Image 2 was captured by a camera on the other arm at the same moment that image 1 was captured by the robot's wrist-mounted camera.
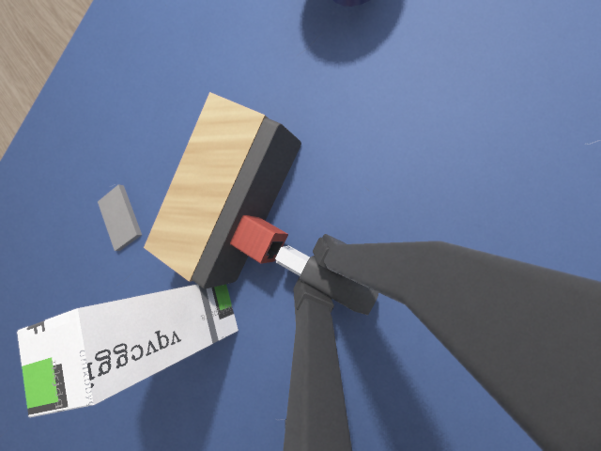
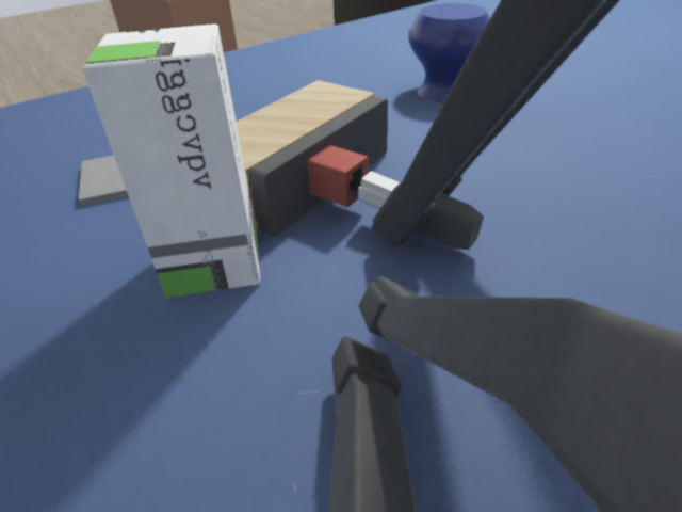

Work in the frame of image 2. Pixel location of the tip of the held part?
(365,186)

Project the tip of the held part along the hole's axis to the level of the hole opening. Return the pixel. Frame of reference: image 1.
(275,248)

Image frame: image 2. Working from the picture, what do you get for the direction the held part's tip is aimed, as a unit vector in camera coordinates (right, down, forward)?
[-0.81, -0.41, 0.42]

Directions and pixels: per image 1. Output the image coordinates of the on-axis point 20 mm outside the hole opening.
(308,268)

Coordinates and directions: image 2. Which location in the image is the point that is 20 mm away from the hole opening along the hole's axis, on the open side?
(398,195)

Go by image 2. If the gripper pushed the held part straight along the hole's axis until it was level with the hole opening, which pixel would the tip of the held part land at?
(357,183)

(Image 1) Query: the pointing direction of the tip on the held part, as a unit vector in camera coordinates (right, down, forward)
[-0.86, -0.45, 0.26]

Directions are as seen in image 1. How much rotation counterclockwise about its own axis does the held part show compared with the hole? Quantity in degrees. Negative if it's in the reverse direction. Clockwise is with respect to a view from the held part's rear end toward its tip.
0

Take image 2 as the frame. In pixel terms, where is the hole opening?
(357,182)

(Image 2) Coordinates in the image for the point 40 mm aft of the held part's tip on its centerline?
(452,222)

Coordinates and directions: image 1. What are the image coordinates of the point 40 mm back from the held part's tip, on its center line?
(354,292)

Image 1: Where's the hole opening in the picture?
(275,248)

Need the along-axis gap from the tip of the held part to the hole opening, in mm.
4.0 mm

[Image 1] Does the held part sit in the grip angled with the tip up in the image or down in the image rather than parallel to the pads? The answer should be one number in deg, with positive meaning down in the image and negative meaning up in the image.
1

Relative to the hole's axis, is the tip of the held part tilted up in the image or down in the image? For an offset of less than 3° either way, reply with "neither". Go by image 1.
neither

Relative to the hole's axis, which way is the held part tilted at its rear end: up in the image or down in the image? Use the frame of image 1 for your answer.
Up

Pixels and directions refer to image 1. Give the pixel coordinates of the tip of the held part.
(282,252)

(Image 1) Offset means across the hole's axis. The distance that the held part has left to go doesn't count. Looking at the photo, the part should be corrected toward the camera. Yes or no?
Yes

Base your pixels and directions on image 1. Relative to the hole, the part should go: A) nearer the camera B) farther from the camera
A

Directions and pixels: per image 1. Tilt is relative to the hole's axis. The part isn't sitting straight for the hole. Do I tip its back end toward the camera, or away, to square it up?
Toward

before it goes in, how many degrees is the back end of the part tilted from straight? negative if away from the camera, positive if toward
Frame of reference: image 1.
-5°

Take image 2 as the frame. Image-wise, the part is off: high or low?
Low

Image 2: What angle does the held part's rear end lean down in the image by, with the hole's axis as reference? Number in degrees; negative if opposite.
4
